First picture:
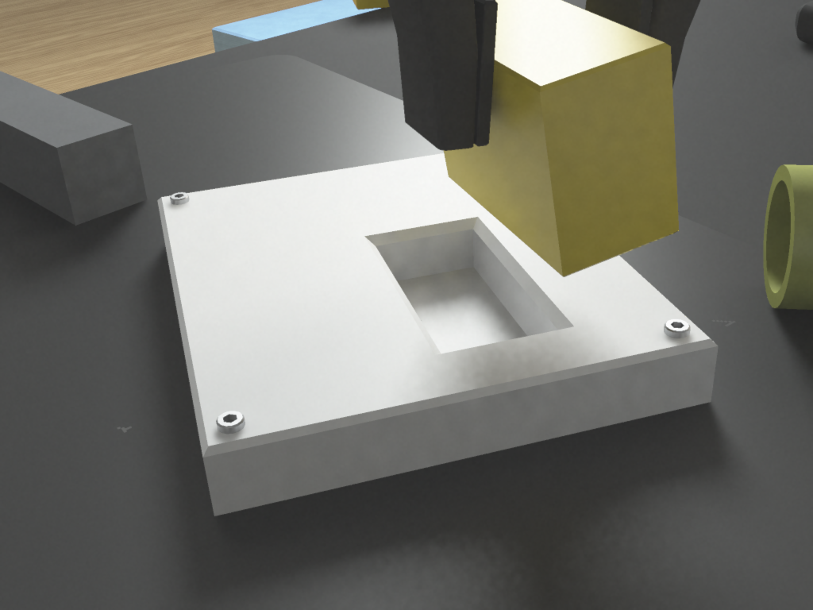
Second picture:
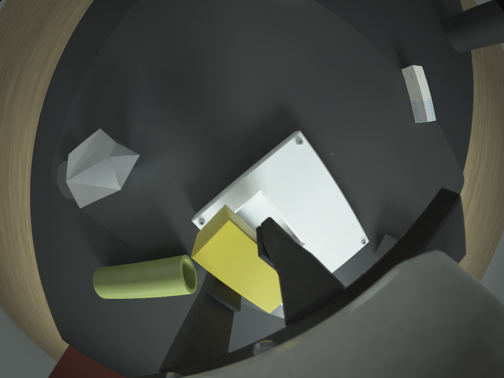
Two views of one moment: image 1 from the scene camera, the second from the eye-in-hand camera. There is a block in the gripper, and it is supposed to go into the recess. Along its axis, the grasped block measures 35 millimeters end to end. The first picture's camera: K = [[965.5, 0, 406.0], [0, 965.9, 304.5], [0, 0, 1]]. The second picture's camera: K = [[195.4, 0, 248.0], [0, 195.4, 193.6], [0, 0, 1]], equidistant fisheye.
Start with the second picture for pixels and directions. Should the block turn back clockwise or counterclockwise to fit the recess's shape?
clockwise
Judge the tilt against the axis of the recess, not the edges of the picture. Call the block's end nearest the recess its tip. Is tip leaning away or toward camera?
away
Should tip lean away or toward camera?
toward
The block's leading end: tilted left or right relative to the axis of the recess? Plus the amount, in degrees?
7 deg left
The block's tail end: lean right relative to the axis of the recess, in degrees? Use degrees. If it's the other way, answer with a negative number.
7
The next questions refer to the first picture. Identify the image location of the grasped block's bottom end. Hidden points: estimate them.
x=553, y=204
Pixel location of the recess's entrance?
x=459, y=277
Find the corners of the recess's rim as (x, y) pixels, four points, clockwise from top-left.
x=374, y=238, x=472, y=221, x=560, y=323, x=442, y=347
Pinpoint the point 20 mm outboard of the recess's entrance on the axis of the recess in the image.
x=457, y=189
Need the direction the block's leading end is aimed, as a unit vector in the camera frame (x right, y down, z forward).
[0.19, 0.81, 0.55]
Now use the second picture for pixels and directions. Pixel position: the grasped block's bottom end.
x=241, y=245
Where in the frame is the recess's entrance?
x=269, y=231
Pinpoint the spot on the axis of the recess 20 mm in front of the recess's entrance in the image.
x=274, y=244
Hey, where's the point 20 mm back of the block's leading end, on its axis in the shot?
x=246, y=259
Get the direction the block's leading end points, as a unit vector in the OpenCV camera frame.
[-0.16, -0.11, 0.98]
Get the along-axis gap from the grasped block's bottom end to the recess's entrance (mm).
19
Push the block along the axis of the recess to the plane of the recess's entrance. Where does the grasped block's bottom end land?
x=241, y=232
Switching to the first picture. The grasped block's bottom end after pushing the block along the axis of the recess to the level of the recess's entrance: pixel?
x=550, y=290
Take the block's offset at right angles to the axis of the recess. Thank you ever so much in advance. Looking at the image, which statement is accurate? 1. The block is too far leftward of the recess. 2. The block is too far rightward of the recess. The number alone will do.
2
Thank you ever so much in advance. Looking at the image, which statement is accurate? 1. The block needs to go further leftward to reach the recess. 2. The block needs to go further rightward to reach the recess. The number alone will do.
1
